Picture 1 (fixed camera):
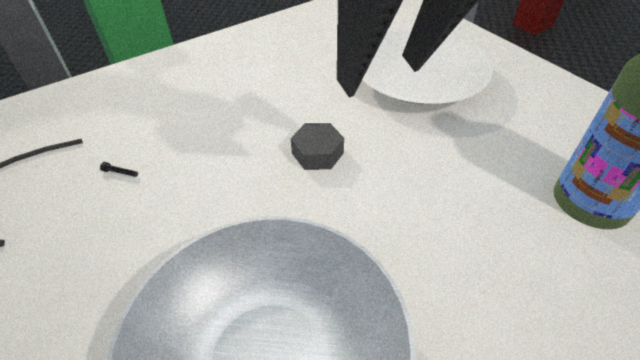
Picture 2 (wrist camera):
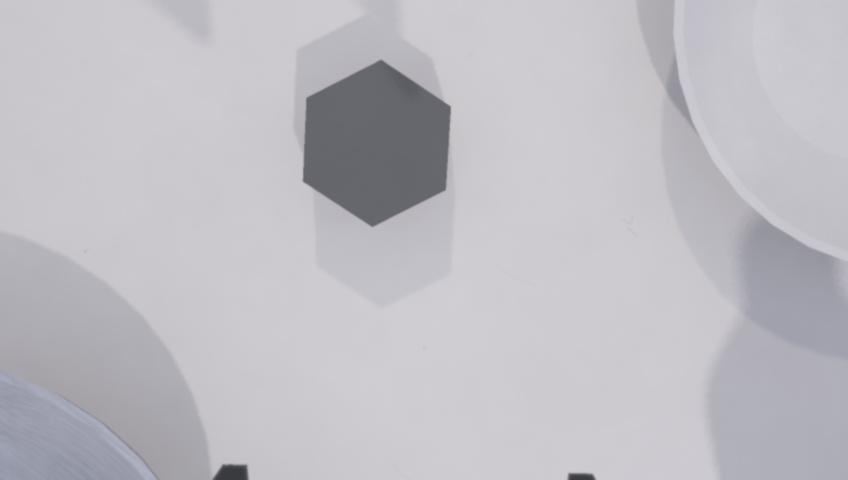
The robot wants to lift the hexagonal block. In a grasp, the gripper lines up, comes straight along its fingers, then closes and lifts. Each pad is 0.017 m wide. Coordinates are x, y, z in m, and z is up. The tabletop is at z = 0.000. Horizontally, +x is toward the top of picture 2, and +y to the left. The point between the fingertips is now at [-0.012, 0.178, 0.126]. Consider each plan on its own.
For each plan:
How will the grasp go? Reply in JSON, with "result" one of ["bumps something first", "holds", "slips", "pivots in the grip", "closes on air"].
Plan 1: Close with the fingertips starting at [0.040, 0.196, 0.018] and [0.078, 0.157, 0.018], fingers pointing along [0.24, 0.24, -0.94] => {"result": "bumps something first"}
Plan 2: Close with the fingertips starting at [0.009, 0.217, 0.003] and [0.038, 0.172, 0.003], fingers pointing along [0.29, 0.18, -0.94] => {"result": "bumps something first"}
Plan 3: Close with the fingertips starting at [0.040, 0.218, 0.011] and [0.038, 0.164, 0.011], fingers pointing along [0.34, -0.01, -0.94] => {"result": "holds"}
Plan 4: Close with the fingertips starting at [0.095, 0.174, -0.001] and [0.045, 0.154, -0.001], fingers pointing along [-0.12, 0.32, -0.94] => {"result": "bumps something first"}
